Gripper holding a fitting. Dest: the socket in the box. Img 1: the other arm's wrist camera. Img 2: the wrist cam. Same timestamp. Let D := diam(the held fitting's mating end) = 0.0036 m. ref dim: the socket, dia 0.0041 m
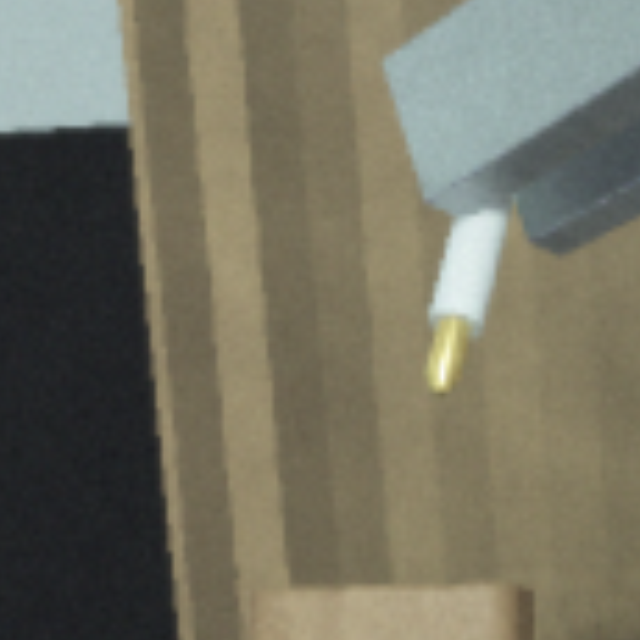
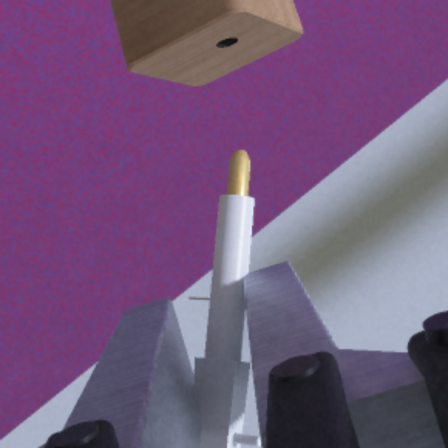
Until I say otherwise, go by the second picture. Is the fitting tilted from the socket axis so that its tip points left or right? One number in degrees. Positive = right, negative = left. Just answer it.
20.9
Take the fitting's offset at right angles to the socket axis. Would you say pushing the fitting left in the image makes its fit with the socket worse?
Yes
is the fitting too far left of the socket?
yes
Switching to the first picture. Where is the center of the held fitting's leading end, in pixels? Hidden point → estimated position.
(438, 392)
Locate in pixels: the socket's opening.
(418, 586)
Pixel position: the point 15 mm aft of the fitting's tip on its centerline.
(469, 269)
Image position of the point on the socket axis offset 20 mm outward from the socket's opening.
(420, 383)
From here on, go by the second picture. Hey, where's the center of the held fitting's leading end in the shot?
(241, 151)
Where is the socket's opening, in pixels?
(227, 42)
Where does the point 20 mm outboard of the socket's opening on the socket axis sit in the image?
(258, 148)
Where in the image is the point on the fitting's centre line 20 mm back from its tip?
(230, 273)
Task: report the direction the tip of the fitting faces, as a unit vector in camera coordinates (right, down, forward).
[0.09, -0.94, 0.34]
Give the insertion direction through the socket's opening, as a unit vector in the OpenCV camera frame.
[-0.27, -0.90, 0.35]
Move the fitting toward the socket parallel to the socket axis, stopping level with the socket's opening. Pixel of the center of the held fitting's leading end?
(210, 47)
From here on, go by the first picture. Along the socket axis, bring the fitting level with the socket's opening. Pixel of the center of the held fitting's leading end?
(437, 586)
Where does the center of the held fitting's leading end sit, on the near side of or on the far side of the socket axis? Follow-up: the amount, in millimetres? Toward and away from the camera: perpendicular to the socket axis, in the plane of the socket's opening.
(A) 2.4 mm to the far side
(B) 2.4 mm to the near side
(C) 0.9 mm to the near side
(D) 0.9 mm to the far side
A
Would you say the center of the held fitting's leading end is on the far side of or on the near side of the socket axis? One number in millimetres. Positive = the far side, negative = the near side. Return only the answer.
2.4
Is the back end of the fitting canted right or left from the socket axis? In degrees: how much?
12.4° right
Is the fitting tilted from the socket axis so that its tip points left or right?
Left
